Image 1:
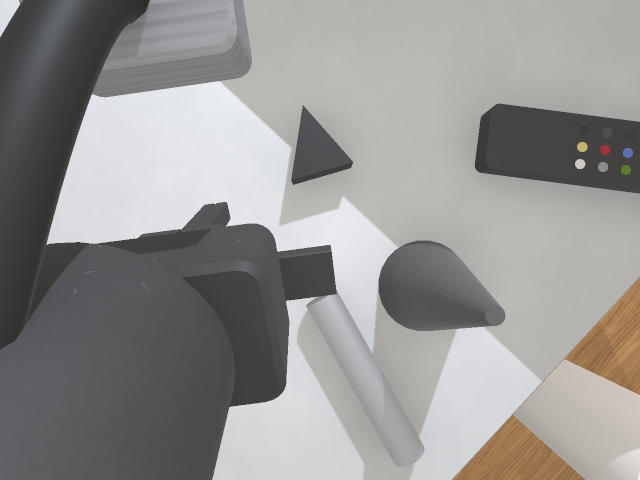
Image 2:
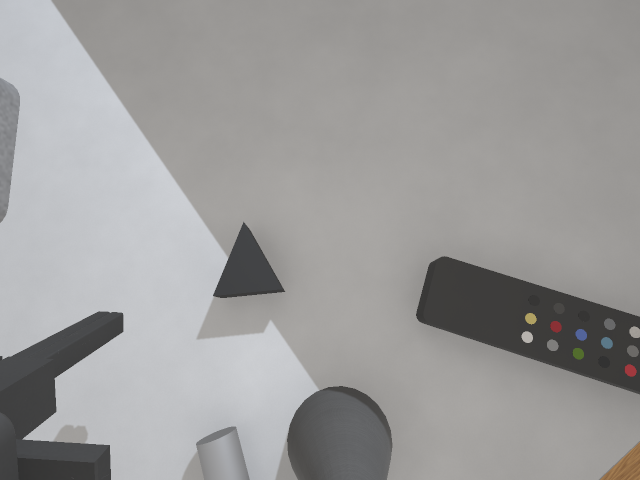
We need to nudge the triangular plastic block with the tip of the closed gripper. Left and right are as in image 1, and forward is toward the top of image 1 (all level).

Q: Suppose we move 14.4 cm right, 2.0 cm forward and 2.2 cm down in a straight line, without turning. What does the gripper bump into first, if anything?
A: Nothing
